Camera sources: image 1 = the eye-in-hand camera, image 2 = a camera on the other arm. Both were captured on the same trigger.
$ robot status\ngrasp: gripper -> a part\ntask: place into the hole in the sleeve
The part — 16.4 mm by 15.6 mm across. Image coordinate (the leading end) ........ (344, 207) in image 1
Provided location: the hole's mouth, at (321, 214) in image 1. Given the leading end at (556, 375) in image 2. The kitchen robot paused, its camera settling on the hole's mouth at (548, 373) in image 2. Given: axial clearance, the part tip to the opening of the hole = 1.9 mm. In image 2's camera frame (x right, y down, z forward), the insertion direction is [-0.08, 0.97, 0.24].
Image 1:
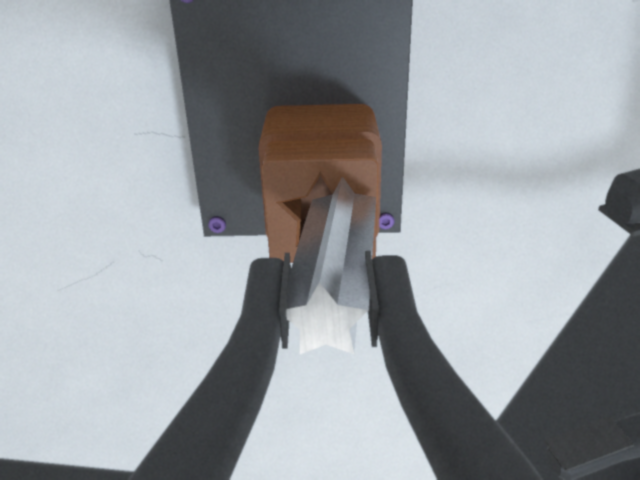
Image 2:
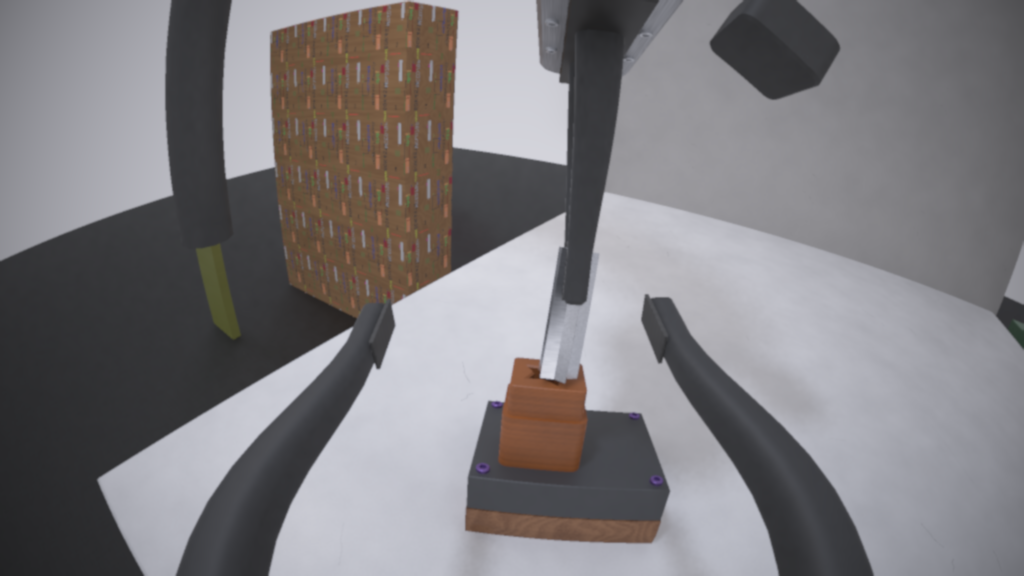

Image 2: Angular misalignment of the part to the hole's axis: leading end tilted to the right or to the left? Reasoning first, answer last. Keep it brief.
Leading end at (556, 375)
20 mm back along its center line: (564, 328)
If it were straight, that would be at (561, 329)
The difference has a component of 2.9 px to the right
At about 2.54 px/mm, that's 2.9 / 2.54 = 1.1 mm
Its rear end leans asin(1.1 / 20) = 3° that way, so its leading end points to the left
Answer: Left
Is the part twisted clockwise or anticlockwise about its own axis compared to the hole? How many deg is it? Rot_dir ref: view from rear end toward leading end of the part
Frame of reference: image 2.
Anticlockwise, 4°
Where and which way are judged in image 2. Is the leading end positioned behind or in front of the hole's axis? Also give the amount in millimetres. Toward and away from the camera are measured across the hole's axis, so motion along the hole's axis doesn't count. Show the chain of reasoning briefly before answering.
Image 2: leading end at (556, 375), hole at (548, 373)
Image 1: leading end at (344, 207), hole at (321, 214)
Let g be the gap along the axis, d the offset away from image 2's camera, and s the offset to the right in image 2
s ≈ 3.2 mm
In image 2 it looks -0.7 mm out along the axis: 0.91 g + 0.41 d = -0.7
In image 1 it looks 6.0 mm across the axis (right is positive): -1.0 d + 0.04 s = 6.0
Solving: g = 1.9 mm, d = -5.9 mm
Answer: In front, 5.9 mm
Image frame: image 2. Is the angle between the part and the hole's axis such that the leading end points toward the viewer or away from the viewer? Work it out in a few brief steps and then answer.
If it were straight, the part would be seen about 66° from end-on
It's seen about 72° from end-on
Its rear end leans 72 - 66 = 6° away from the viewer, so its leading end points toward the viewer
Answer: Toward
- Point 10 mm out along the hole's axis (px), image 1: (321, 233)
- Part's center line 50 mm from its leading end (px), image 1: (324, 318)
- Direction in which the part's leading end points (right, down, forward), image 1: [0.11, -0.45, 0.88]
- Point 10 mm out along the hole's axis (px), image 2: (551, 351)
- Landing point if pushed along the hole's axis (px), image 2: (555, 380)
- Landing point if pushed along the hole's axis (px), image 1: (344, 204)
